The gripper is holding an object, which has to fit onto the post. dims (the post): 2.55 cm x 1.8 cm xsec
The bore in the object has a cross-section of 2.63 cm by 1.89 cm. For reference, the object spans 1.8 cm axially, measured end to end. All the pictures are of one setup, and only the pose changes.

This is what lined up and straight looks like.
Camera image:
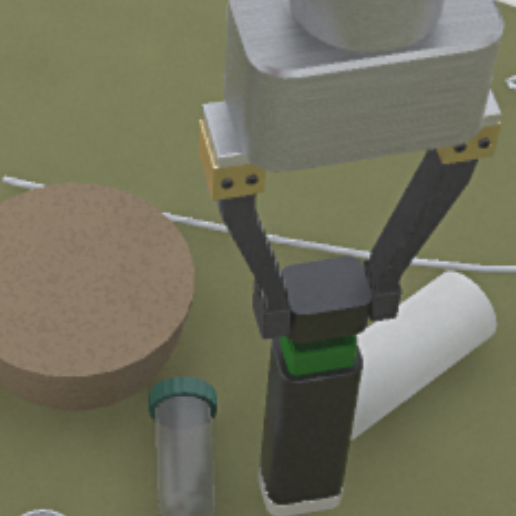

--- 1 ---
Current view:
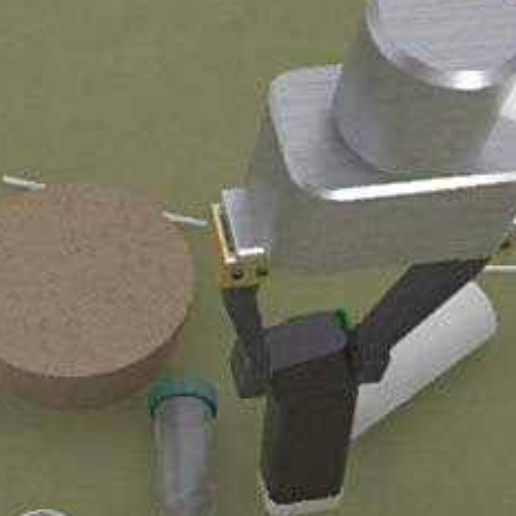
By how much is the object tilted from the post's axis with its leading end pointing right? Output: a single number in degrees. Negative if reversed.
15.5
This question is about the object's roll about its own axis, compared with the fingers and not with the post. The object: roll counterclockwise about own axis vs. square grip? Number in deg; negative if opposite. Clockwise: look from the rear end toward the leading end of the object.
-2.0
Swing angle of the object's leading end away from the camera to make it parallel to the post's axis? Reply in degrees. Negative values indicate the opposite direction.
10.5
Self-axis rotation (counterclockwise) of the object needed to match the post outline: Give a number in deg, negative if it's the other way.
-1.7

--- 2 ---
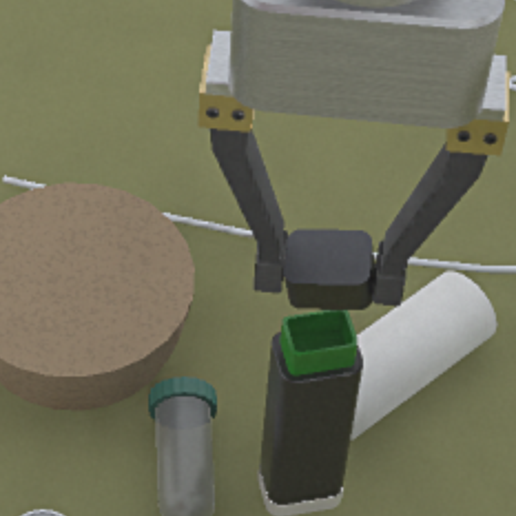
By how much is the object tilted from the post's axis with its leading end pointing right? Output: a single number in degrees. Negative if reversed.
8.5
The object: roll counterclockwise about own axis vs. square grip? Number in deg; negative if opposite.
0.5
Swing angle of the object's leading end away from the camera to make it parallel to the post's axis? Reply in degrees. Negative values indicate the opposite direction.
-6.6
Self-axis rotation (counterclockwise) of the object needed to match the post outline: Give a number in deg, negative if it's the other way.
19.1

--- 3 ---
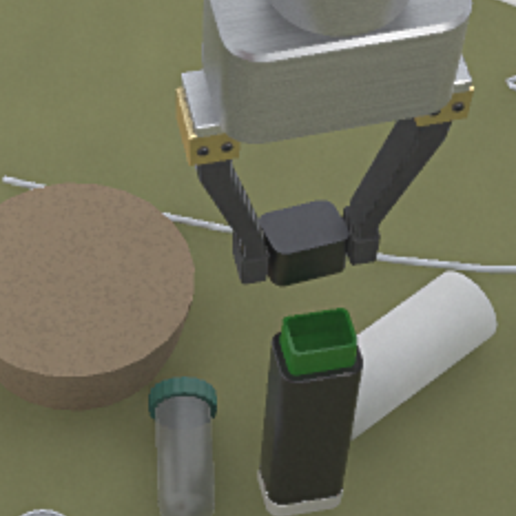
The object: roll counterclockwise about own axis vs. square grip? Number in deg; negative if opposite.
8.4
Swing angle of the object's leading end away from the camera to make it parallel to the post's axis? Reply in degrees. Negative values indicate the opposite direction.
6.8
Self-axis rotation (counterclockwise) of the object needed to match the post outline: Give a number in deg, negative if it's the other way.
-8.0

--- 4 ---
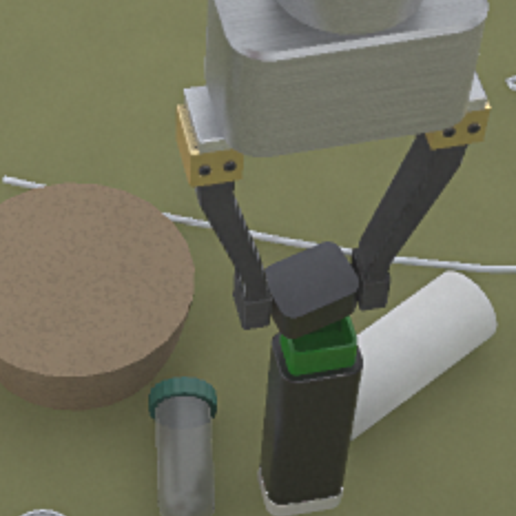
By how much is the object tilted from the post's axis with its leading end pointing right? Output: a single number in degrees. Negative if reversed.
1.3
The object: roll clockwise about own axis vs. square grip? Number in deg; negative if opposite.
-13.3
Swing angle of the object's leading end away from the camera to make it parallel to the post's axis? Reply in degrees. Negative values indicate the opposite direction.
-10.2
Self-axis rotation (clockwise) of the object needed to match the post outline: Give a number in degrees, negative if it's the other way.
12.9

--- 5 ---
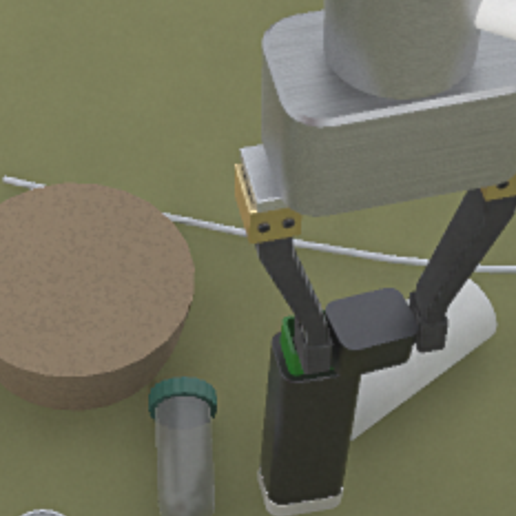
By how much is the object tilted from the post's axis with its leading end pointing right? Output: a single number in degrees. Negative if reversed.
-3.6
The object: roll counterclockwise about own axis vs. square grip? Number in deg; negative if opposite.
8.0
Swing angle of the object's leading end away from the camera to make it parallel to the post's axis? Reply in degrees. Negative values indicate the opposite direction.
1.4
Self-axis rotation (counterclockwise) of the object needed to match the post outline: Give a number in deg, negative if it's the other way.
-8.0

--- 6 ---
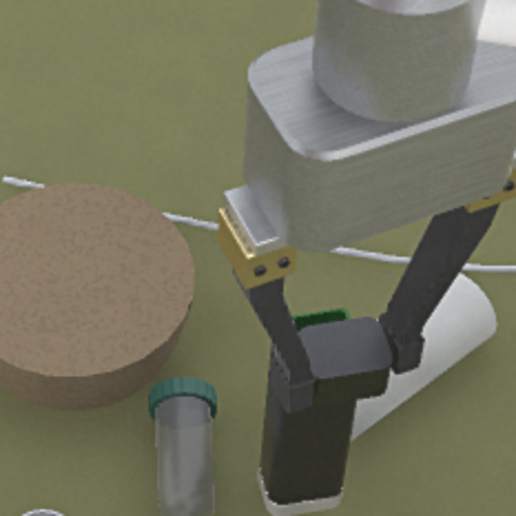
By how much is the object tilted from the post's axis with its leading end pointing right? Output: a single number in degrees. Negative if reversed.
0.0
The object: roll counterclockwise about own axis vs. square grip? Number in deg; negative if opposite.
-11.5
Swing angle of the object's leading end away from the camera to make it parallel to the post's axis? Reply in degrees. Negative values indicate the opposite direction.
0.0
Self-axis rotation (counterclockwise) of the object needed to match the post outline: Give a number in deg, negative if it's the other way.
-0.1

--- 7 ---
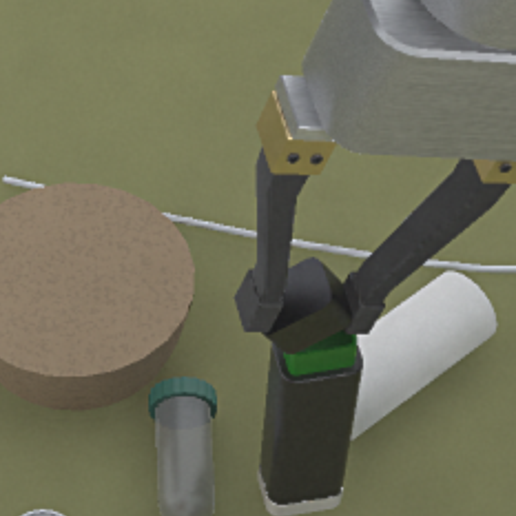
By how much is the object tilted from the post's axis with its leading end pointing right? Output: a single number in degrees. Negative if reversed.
29.4
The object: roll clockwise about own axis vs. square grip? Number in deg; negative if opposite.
0.1
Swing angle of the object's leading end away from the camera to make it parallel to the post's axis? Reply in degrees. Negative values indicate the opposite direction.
-12.1
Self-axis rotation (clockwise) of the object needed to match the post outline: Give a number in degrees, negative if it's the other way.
0.0
